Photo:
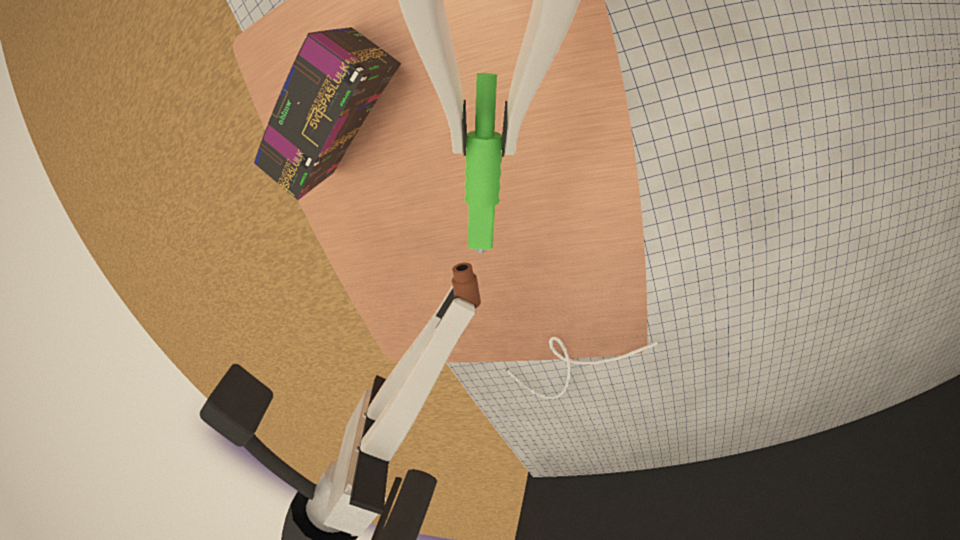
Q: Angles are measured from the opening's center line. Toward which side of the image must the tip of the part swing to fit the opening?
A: Right
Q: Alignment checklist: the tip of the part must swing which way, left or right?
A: right
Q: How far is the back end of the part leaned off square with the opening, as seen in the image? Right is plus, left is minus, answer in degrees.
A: 8.9°
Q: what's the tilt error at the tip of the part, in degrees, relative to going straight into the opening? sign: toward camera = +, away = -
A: -6.1°
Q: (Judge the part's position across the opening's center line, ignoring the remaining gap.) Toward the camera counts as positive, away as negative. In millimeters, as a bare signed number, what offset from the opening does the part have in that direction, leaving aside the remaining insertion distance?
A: 3.6
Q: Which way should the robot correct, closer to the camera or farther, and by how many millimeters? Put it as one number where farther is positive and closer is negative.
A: +3.6 mm
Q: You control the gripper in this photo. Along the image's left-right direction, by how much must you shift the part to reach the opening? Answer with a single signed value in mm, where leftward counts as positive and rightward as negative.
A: +10.6 mm
